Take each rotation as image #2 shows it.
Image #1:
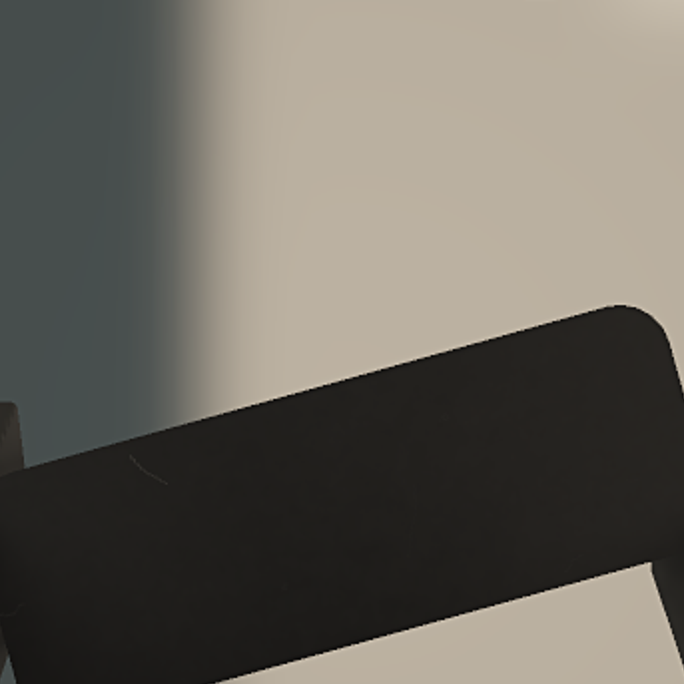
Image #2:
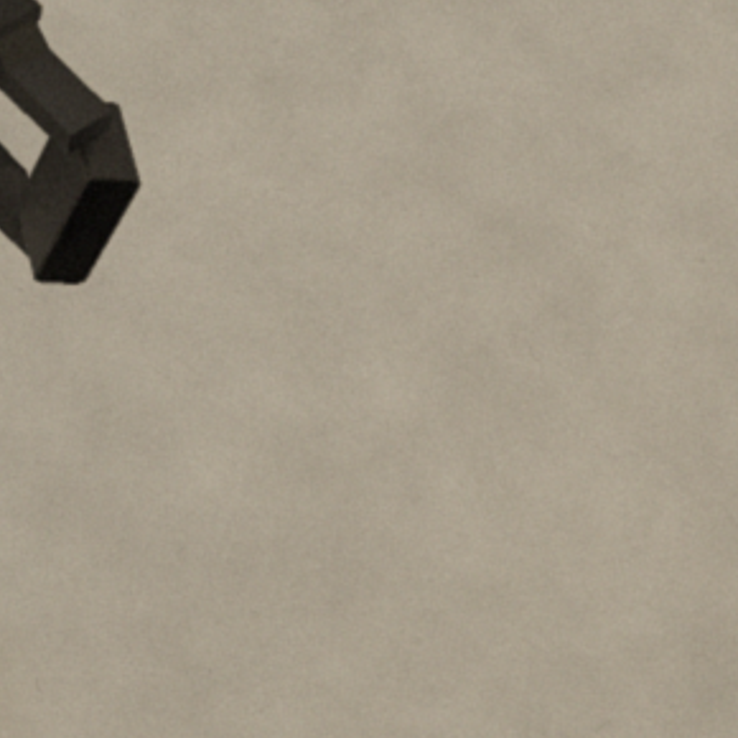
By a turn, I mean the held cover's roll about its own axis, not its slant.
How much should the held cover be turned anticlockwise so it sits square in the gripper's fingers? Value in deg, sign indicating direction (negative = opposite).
16
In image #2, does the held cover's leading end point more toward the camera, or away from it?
Toward
